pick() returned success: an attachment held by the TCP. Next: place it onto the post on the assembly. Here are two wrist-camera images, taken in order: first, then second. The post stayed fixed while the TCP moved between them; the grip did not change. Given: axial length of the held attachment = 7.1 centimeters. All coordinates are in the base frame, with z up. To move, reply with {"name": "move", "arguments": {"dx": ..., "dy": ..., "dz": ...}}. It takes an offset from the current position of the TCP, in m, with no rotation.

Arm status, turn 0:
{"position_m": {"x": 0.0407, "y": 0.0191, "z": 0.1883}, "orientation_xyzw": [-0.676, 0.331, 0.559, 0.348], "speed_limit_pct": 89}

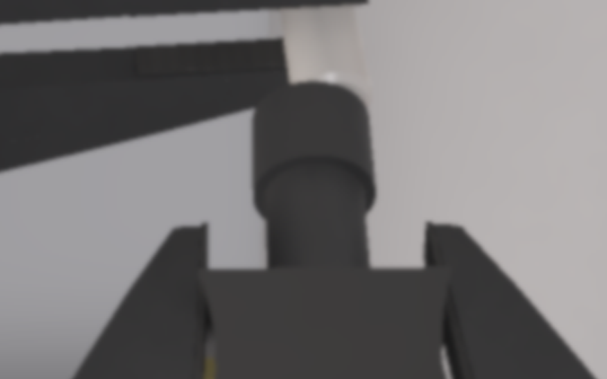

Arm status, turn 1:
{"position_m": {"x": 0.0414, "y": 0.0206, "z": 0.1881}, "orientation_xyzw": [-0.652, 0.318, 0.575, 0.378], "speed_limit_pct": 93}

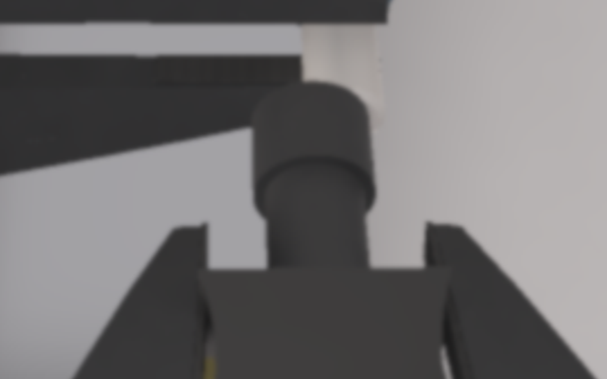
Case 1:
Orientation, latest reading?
[-0.652, 0.318, 0.575, 0.378]
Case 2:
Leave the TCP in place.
{"name": "move", "arguments": {"dx": 0.0000, "dy": 0.0000, "dz": 0.0000}}
